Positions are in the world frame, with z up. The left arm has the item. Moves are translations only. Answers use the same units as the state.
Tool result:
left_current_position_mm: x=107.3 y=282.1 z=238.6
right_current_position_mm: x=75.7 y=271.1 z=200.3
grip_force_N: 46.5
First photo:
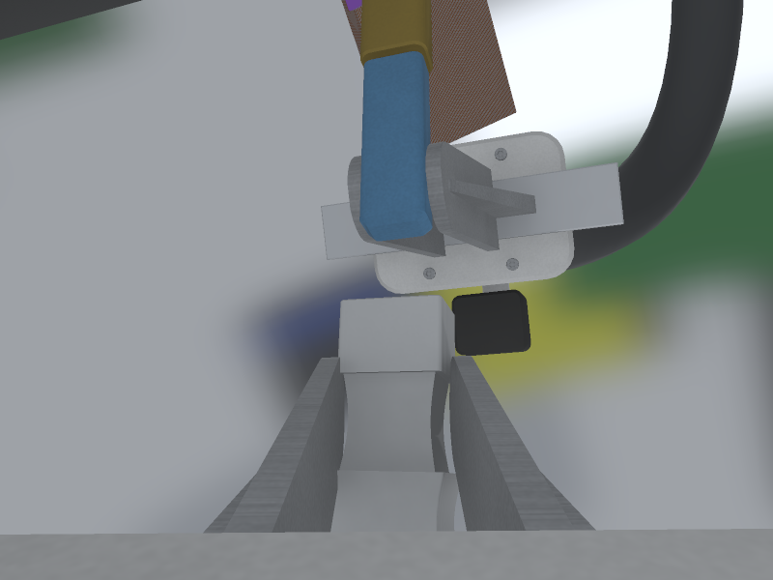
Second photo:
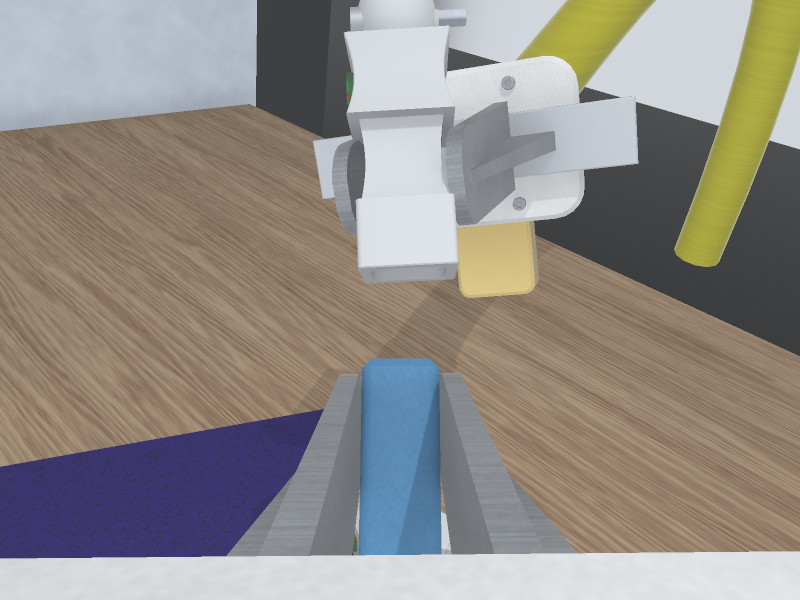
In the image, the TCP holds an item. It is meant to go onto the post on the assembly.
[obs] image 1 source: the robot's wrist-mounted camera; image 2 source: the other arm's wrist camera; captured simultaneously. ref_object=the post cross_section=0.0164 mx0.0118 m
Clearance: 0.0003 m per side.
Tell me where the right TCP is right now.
x=75.7 y=271.1 z=200.3
